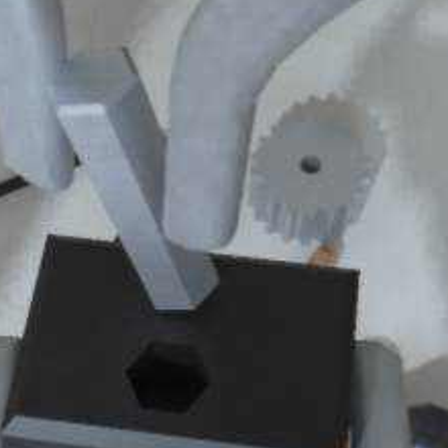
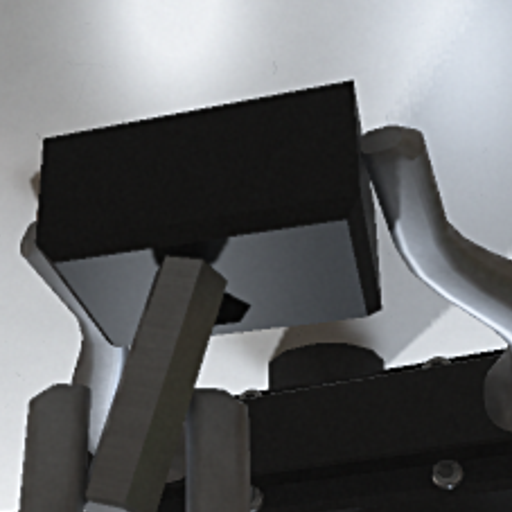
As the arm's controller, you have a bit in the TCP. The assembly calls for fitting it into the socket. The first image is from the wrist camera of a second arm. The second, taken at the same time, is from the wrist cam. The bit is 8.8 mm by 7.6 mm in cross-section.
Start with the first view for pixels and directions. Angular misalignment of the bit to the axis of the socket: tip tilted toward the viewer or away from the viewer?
toward

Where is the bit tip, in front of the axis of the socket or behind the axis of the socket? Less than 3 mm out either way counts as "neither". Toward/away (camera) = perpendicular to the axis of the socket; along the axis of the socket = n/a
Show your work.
The first view: tip at (182, 283), socket at (168, 376)
The second view: tip at (192, 273), socket at (214, 309)
Let g be the gap along the axis, d the offset away from the first view's camera, and s the offset to the right in the first view
s ≈ 2.0 mm
In the first view it looks 10.3 mm out along the axis: 0.41 g + 0.91 d - 0.02 s = 10.3
In the second view it looks -4.2 mm out along the axis: 0.87 g - 0.44 d - 0.2 s = -4.2
Solving: g = 1.1 mm, d = 10.9 mm
Answer: behind

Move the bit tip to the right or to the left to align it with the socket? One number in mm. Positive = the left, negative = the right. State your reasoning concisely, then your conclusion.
Tip at (182, 283), socket at (168, 376)
Gap along the axis ≈ 1.1 mm
Pushed straight in, it lands at (183, 288)
Its miss has a component of 18.3 px to the right
Scale that way ≈ 9.04 px/mm
Offset = 18.3 / 9.04 = 2.0 mm
Answer: +2.0

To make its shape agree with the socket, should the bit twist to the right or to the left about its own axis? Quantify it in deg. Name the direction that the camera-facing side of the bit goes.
right, 2°
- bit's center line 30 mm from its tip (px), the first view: (91, 79)
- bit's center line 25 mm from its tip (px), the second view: (128, 469)
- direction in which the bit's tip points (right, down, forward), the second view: [0.29, -0.90, 0.33]
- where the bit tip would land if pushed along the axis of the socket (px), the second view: (192, 264)
